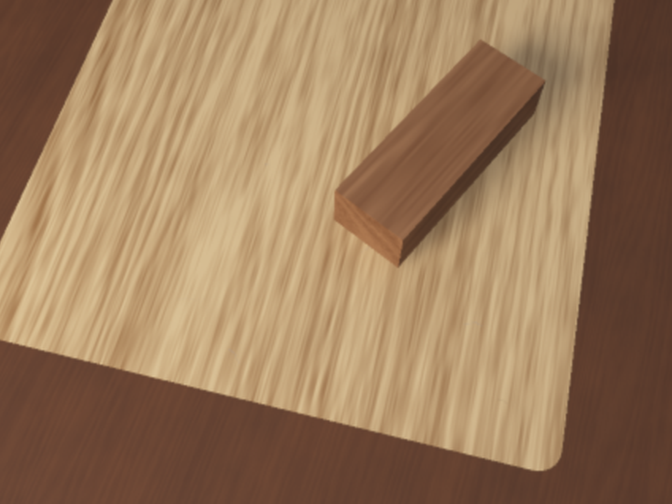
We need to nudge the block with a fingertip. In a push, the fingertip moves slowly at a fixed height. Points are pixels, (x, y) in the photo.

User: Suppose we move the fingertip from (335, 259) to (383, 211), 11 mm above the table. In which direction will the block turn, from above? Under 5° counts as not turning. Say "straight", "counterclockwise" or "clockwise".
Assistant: straight
